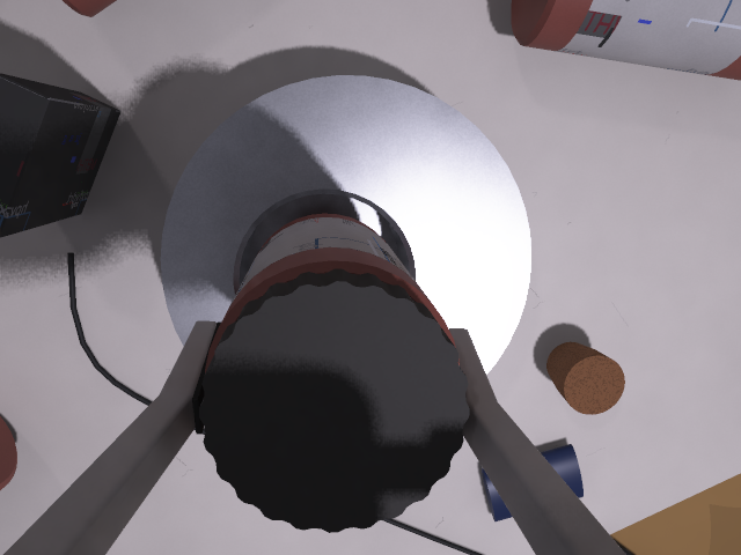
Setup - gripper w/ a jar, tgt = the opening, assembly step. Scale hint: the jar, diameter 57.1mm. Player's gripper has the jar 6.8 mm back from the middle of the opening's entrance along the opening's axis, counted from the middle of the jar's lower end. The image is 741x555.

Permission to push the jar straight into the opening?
Yes. It's lined up and straight, so slide it straight in.
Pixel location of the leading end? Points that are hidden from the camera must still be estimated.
[326, 288]
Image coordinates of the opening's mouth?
[325, 280]
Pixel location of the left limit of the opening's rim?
[238, 282]
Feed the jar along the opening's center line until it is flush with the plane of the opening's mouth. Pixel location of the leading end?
[325, 284]
